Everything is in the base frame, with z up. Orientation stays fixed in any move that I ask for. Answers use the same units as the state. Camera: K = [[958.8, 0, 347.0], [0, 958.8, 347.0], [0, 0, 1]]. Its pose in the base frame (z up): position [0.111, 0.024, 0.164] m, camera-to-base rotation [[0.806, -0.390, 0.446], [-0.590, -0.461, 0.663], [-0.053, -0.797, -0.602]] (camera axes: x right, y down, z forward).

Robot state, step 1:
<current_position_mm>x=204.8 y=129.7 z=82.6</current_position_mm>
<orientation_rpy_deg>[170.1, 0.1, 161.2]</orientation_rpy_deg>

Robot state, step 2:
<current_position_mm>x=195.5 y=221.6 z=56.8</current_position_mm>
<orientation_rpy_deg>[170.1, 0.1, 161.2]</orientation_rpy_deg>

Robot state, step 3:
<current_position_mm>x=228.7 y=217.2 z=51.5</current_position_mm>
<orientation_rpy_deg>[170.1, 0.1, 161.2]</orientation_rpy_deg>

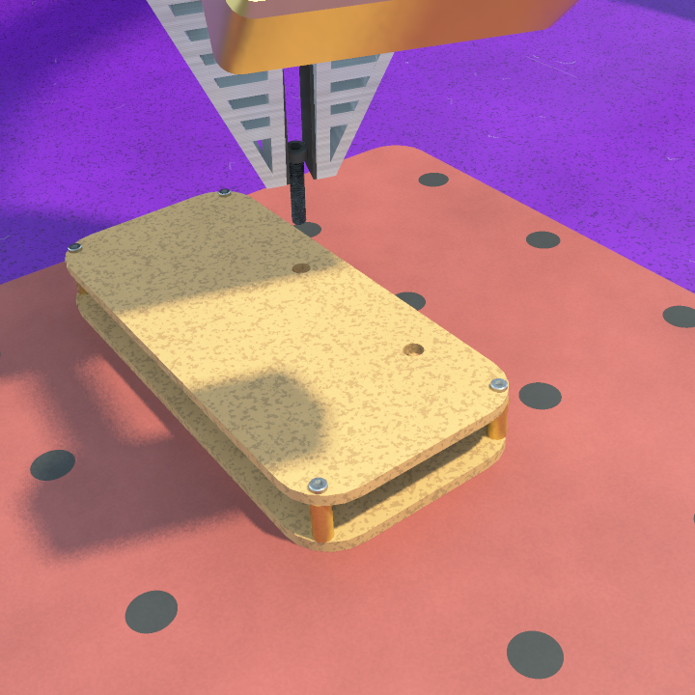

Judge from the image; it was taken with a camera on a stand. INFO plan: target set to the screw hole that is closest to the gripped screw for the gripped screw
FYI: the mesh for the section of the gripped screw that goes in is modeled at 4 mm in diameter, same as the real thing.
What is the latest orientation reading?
[170.1, 0.1, 161.2]

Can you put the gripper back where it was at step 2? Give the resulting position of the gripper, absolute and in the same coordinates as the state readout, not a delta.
x=195.5 y=221.6 z=56.8
